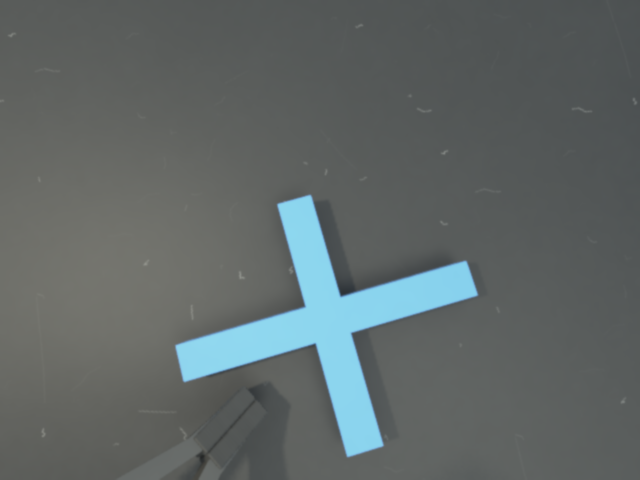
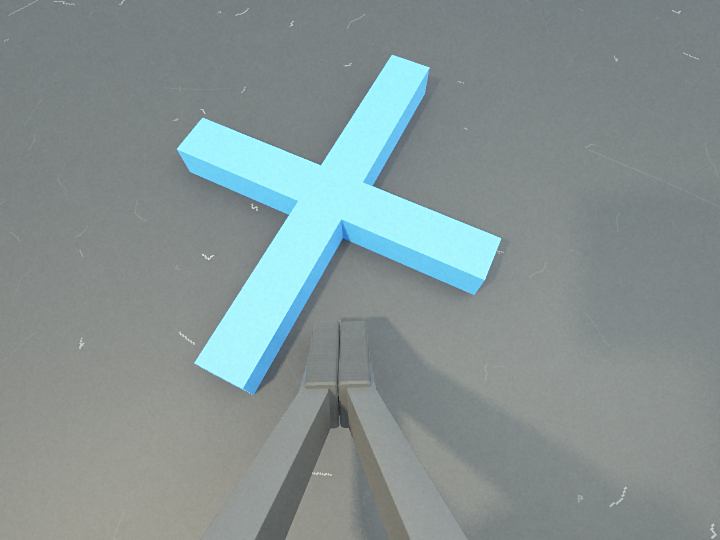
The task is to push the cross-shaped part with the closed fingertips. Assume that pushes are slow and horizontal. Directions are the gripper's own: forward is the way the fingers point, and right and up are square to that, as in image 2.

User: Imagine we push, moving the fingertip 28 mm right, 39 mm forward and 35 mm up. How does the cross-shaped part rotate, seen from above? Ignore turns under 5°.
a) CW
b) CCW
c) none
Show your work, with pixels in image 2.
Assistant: The push goes from (340, 341) to (418, 193).
In image 2, it goes mostly up.
The center of mass is at (332, 202).
The push's line passes right of the center of mass.
Pushing up, right of the center of mass, turns it counterclockwise.
Answer: b

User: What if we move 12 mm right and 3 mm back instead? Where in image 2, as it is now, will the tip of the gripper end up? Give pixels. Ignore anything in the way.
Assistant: (382, 345)

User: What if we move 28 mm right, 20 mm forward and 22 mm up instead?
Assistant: (425, 247)
